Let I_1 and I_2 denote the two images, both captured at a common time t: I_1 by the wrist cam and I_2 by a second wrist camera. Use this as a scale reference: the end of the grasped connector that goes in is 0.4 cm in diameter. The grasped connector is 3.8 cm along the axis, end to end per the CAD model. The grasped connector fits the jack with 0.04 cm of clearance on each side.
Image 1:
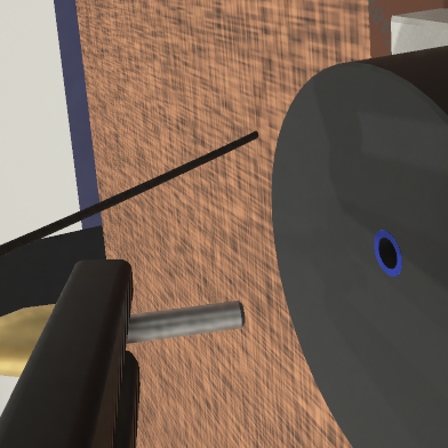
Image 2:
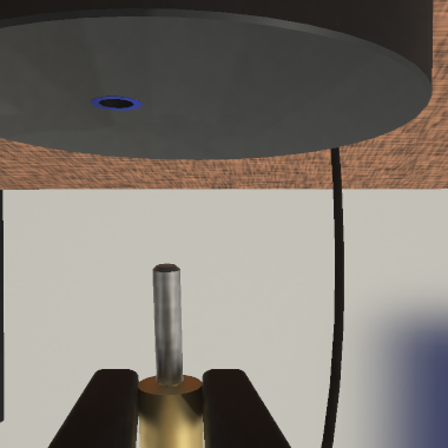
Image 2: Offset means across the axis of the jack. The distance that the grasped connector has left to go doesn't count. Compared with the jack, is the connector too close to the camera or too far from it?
Too far

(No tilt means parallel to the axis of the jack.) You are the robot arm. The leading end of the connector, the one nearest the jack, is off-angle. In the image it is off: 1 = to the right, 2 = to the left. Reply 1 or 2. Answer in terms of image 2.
2

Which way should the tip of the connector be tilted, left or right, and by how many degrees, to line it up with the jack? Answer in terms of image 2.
Right, 2 degrees

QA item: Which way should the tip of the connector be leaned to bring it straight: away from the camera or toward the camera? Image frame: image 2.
The tip should be leaned 15° away from the camera.

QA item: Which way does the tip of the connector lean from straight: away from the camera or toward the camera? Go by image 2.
The tip leans 15° toward the camera.
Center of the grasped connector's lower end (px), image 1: (243, 313)
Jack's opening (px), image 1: (387, 253)
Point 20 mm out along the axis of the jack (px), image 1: (266, 285)
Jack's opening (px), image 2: (116, 103)
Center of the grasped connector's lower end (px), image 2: (166, 265)
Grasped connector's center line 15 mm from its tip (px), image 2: (169, 365)
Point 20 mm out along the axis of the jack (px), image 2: (116, 250)
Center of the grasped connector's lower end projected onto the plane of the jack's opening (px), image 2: (166, 112)
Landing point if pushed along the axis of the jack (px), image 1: (369, 278)

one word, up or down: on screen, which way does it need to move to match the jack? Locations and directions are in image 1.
up

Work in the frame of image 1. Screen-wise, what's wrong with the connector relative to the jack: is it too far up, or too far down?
It's too far down on the screen.
